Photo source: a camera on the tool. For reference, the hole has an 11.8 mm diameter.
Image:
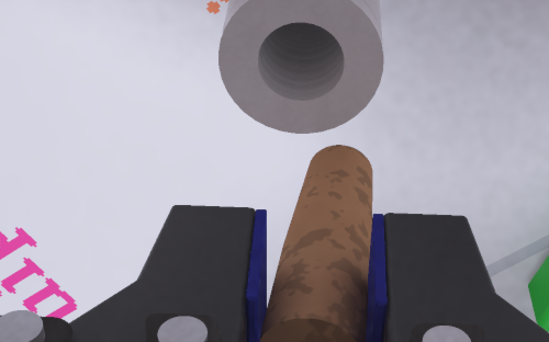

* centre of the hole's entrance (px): (301, 62)
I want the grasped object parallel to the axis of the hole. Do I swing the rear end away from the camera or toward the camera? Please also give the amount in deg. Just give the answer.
1 degree away
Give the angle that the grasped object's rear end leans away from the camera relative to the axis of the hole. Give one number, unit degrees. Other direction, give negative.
-1
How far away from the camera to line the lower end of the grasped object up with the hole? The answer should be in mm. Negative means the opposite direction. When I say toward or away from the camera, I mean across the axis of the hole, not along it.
-13.5
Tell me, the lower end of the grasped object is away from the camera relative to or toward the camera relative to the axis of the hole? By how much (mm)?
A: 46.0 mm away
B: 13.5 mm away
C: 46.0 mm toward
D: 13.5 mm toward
B
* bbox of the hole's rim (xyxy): [257, 22, 344, 100]
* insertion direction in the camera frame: [0.01, -0.57, 0.82]
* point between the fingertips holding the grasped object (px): (316, 289)
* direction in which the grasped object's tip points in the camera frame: [0.09, -0.56, 0.83]
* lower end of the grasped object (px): (340, 172)
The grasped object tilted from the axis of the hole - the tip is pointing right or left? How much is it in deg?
5 degrees right
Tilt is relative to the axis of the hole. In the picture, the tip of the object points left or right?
right
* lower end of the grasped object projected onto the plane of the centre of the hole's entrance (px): (340, 148)
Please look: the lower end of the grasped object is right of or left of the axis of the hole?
right
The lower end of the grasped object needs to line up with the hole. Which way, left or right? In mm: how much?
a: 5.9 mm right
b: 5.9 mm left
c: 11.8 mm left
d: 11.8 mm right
b
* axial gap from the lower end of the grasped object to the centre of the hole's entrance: 6.4 mm
